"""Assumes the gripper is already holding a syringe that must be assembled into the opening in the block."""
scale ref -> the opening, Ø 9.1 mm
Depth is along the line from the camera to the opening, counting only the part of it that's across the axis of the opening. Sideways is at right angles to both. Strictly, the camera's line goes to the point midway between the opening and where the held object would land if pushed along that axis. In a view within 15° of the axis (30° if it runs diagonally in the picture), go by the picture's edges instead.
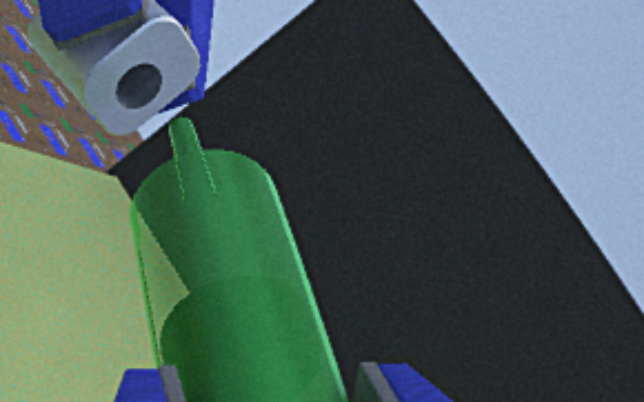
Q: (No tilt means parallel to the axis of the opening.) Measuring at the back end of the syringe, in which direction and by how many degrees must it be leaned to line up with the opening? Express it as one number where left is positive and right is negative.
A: -15°

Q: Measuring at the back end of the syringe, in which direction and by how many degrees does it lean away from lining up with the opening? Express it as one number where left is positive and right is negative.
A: +15°

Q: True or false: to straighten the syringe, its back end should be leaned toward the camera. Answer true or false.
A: false
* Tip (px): (180, 127)
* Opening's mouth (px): (139, 86)
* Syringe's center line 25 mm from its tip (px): (205, 218)
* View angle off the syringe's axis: 34 deg
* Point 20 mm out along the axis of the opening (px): (197, 146)
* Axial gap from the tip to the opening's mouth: 12.6 mm
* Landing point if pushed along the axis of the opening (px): (145, 90)
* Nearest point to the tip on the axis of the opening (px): (174, 123)
